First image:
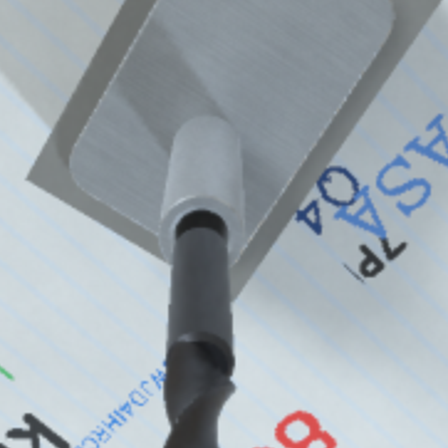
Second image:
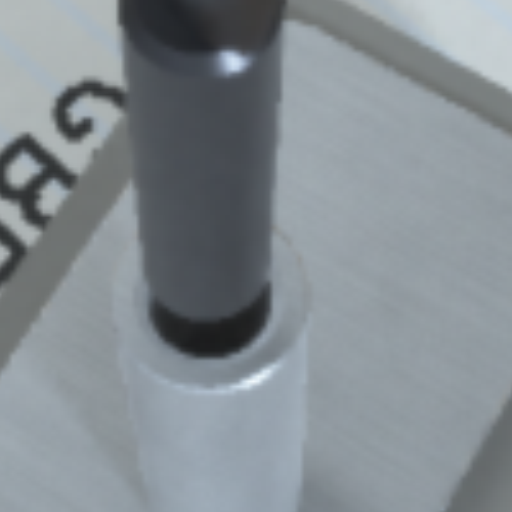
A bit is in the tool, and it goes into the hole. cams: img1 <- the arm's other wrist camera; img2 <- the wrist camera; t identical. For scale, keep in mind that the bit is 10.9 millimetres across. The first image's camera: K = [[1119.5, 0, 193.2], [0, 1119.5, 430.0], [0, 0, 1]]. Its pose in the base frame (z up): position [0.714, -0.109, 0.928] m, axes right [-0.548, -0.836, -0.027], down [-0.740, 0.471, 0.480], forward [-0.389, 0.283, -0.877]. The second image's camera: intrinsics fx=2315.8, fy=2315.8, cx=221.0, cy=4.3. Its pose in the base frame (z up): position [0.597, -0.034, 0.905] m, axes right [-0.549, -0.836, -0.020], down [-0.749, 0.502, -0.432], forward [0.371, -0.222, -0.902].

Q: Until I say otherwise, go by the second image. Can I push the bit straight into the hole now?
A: Yes. It's lined up and straight, so push it straight in.
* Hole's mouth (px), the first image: (201, 237)
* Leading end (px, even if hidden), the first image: (200, 252)
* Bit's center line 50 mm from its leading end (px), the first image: (199, 361)
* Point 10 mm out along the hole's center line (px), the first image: (200, 254)
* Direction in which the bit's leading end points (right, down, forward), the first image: [0.01, -0.48, 0.88]
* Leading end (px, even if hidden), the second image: (206, 262)
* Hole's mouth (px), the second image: (209, 294)
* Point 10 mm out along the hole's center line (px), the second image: (206, 256)
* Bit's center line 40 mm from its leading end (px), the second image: (202, 68)
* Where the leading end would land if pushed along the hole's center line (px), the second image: (208, 295)
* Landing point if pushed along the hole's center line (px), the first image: (201, 237)

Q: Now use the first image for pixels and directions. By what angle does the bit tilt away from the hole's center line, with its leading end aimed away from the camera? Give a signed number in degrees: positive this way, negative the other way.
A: 0

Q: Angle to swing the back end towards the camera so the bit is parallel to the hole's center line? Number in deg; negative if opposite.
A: 0
